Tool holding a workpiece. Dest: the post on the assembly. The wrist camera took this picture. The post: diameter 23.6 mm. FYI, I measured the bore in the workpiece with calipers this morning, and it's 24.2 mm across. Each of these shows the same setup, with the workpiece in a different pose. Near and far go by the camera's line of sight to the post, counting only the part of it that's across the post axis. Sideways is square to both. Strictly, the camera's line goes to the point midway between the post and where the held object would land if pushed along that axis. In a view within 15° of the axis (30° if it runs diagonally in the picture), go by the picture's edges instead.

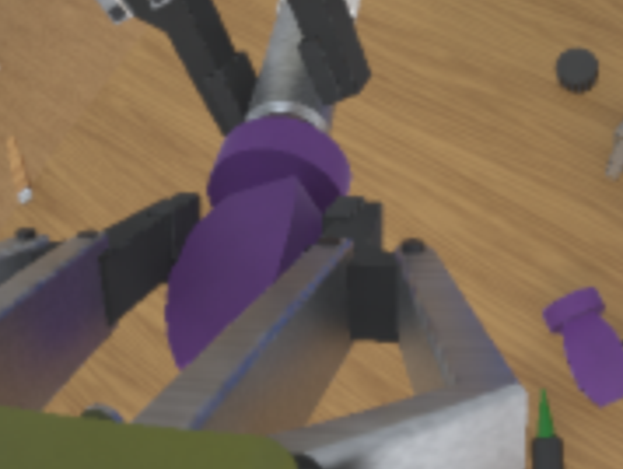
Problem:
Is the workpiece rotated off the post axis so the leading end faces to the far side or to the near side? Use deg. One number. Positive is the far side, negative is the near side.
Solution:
6.6

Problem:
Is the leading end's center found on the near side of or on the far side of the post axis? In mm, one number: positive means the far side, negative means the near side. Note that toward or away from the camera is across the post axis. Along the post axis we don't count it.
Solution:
-2.3

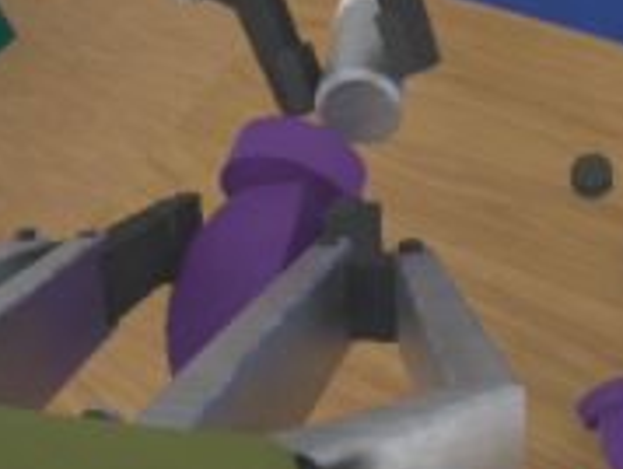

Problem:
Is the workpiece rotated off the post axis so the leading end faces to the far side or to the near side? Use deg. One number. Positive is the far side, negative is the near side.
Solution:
-20.4

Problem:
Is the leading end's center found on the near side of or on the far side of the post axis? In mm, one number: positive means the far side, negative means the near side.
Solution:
9.2

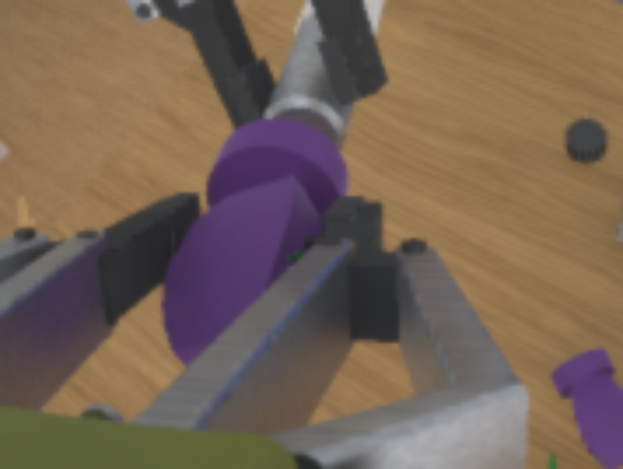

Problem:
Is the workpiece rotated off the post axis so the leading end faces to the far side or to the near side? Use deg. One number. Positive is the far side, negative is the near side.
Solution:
4.6

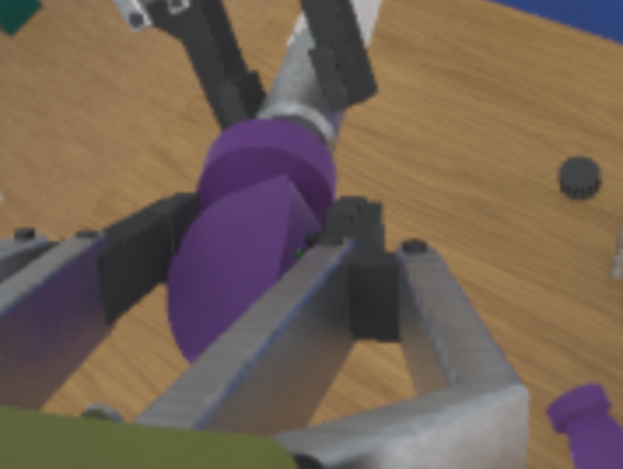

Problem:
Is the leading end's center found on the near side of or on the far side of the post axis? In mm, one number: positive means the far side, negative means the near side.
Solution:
1.3

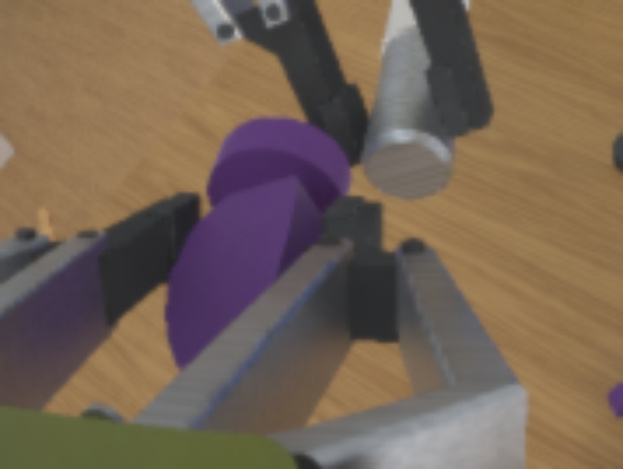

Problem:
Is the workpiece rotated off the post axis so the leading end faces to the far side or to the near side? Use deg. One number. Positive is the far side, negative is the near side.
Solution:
-0.7

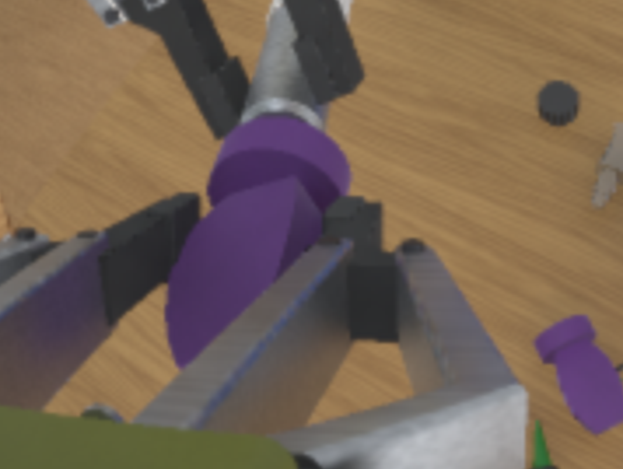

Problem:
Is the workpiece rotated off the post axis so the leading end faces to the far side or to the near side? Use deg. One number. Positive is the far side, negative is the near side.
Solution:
1.7

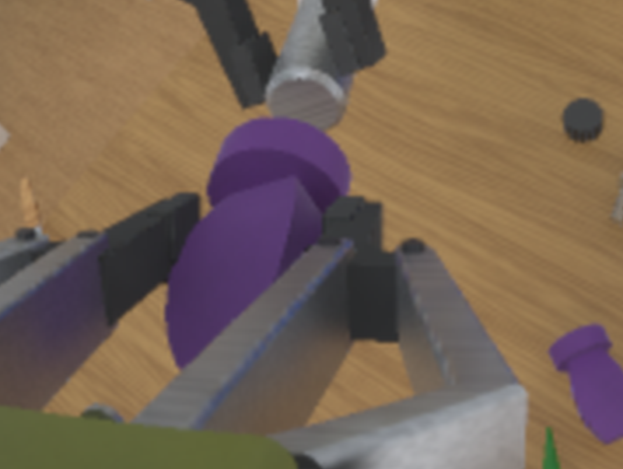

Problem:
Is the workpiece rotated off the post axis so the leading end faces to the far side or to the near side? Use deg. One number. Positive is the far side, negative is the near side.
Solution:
0.0

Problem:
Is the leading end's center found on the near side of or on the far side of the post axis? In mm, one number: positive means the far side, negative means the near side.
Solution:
0.0
